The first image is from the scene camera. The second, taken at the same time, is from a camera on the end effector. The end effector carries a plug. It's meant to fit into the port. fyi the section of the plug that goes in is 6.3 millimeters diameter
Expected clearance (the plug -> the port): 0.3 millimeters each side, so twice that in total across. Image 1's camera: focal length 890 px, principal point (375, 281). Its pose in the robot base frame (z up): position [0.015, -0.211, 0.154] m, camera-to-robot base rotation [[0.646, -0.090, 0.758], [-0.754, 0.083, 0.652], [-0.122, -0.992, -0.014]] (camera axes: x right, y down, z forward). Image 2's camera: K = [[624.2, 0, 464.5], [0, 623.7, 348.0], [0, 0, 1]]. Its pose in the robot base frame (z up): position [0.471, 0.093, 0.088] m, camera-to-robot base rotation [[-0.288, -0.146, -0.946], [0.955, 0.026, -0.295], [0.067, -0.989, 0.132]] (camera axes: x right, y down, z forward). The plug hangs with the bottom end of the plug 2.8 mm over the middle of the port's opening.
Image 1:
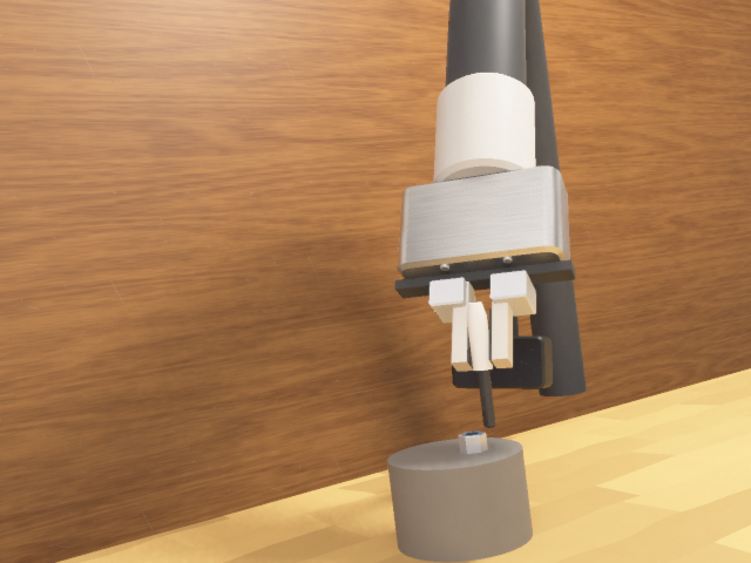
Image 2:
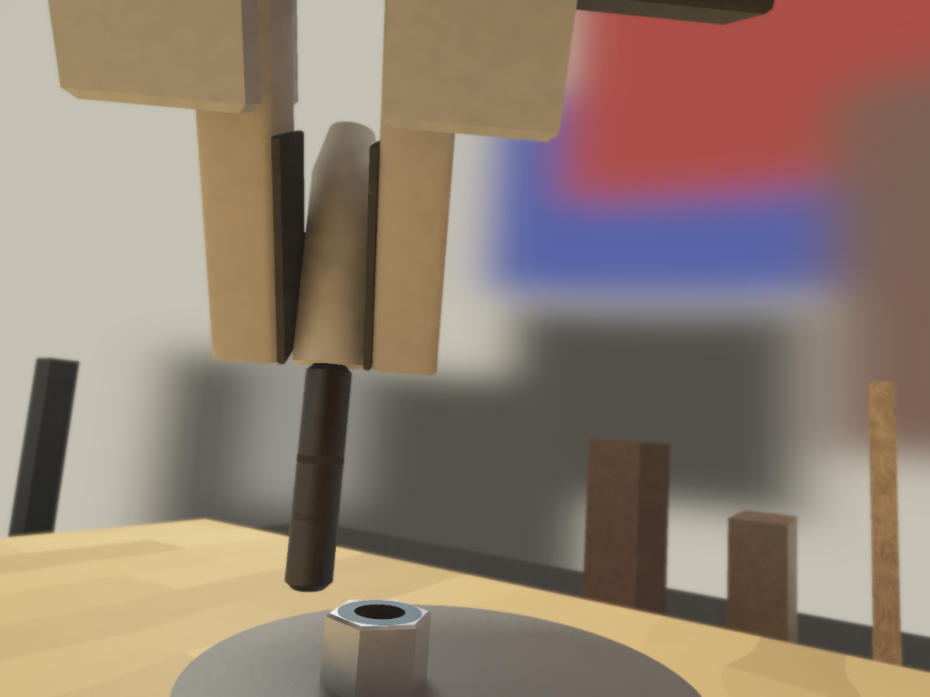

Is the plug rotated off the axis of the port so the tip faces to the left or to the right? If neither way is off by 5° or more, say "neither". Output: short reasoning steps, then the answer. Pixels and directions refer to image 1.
Tip at (490, 426)
50 mm back along its center line: (478, 330)
If it were straight, that would be at (478, 330)
The difference has a component of 0.0 px to the left
At about 1.96 px/mm, that's 0.0 / 1.96 = 0.0 mm
Its upper end leans asin(0.0 / 50) = 0° that way
=> neither
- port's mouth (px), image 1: (472, 433)
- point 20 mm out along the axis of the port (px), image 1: (467, 395)
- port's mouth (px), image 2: (380, 611)
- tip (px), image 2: (308, 587)
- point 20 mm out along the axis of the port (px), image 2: (392, 462)
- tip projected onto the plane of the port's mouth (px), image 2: (306, 610)
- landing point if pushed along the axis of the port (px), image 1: (490, 432)
